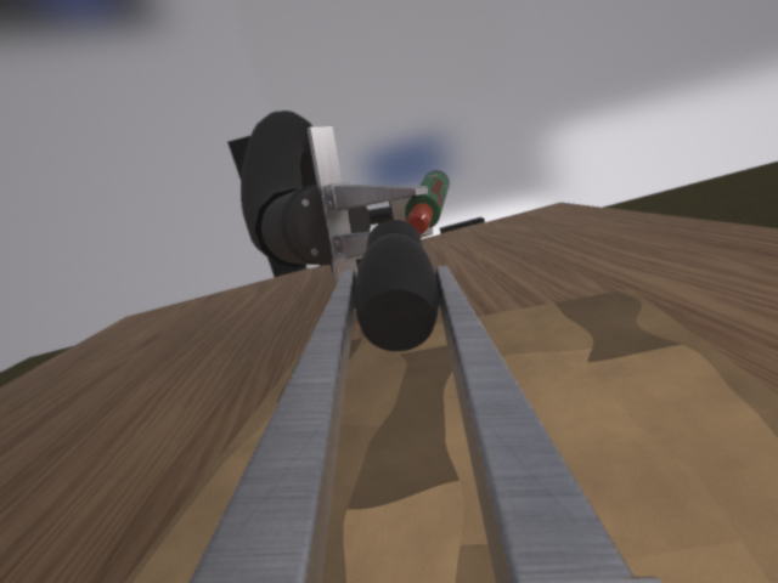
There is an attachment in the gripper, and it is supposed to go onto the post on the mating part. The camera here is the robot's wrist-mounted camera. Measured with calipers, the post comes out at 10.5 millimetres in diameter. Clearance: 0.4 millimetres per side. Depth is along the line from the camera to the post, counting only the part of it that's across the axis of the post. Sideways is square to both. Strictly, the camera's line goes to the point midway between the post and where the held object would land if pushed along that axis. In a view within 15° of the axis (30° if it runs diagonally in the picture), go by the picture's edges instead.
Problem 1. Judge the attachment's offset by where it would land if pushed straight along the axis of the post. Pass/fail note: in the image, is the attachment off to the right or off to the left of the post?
Off to the left
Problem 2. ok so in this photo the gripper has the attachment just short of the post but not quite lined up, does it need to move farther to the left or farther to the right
farther to the right
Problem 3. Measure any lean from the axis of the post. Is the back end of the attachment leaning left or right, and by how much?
Right, 12.5°
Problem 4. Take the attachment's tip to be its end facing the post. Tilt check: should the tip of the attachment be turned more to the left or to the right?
right
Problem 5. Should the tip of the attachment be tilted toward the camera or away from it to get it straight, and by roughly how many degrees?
Away from the camera, 1.8°
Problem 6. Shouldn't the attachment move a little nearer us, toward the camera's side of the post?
Yes
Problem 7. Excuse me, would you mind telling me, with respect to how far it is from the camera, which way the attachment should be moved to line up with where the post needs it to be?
Nearer the camera
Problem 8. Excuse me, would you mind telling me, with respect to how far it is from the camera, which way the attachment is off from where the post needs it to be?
Too far from the camera
